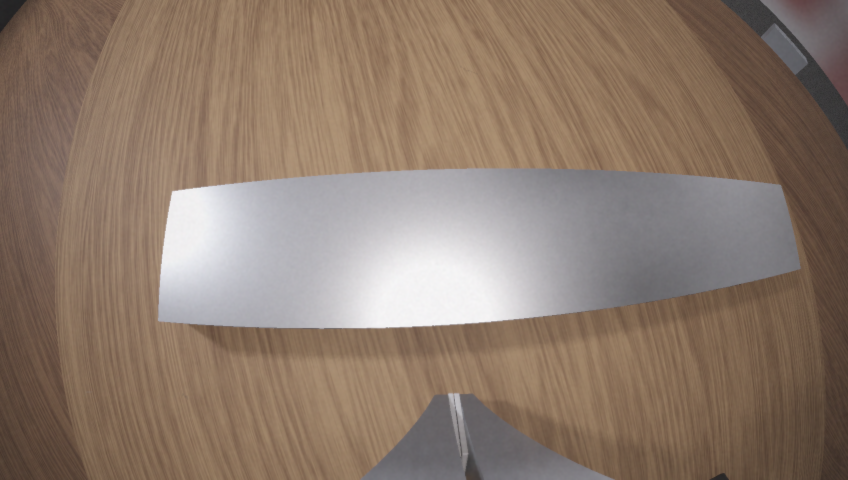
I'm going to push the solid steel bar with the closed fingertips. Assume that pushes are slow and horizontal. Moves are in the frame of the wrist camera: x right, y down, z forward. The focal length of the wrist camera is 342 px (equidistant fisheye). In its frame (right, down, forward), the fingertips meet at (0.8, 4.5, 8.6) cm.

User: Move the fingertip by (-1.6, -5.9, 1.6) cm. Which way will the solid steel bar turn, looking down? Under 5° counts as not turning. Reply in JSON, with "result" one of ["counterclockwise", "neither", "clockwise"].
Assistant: {"result": "clockwise"}
